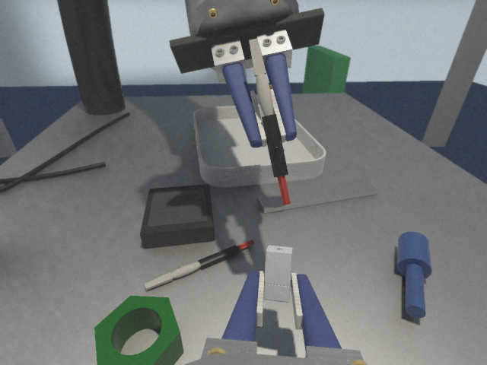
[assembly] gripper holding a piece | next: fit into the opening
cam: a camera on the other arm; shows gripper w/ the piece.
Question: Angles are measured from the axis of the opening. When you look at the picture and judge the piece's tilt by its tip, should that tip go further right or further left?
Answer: The tip should go further left.

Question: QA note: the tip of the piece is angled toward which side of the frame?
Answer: Right

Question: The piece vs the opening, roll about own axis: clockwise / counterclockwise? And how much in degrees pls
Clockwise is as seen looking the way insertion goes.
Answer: Can't tell exactly from this view: probably between 40.0° clockwise and 19.0° counterclockwise. A closer look or another angle would help.

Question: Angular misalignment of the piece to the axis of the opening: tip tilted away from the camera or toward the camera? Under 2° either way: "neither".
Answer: away

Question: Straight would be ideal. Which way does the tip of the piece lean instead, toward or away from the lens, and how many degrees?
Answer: Away from the lens, 4.5°

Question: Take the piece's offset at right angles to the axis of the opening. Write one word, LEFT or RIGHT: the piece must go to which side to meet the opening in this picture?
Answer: LEFT

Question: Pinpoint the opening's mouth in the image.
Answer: (279, 248)

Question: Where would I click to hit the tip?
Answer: (287, 204)

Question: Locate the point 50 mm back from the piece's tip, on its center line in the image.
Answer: (267, 107)

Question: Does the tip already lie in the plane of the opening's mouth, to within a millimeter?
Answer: no

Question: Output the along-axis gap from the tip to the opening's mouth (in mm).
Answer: 22.4 mm

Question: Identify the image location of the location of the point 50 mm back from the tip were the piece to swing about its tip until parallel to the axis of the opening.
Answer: (292, 106)

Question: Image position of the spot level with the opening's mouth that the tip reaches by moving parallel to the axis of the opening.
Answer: (284, 248)
